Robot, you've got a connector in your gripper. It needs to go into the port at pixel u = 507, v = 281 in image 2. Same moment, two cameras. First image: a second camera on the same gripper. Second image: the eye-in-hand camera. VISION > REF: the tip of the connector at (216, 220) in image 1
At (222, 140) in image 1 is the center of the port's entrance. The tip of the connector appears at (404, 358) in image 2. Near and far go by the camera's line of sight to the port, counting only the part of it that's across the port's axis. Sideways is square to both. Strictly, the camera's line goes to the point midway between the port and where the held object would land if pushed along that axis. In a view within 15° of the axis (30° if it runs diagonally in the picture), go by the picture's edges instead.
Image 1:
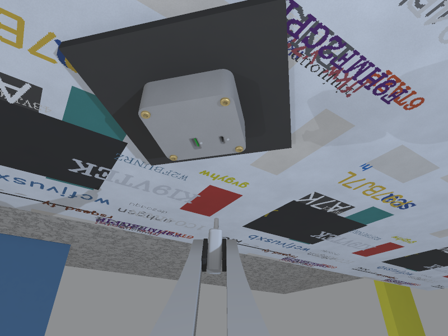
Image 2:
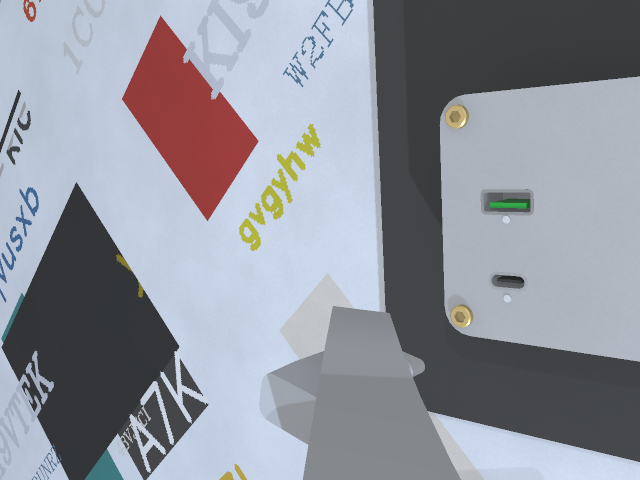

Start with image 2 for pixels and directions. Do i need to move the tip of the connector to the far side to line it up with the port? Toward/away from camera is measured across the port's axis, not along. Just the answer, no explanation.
Yes
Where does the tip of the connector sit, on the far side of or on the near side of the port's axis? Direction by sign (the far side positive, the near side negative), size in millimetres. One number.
-10
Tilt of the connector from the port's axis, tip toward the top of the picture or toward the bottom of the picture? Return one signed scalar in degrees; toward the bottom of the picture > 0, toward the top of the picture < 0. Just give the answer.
2.2
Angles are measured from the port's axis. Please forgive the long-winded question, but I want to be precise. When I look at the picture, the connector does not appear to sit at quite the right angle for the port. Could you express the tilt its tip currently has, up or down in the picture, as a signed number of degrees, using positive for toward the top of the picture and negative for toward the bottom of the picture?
-2.2°
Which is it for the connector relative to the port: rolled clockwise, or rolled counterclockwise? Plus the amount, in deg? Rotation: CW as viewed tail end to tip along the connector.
12.5° clockwise
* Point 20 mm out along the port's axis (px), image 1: (221, 162)
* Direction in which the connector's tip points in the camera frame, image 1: [0.04, -0.85, 0.53]
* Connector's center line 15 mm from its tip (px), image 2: (350, 382)
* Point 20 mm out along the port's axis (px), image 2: (472, 297)
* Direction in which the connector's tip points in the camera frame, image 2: [0.64, -0.10, 0.76]
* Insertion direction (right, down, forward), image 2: [0.63, -0.14, 0.76]
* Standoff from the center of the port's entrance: 67 mm
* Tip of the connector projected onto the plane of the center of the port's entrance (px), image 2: (550, 283)
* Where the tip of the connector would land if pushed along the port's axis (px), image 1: (217, 130)
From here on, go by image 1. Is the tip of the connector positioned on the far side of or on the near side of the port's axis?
Near side
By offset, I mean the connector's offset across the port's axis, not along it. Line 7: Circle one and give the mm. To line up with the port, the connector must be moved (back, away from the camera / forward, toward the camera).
Back, away from the camera, 11 mm
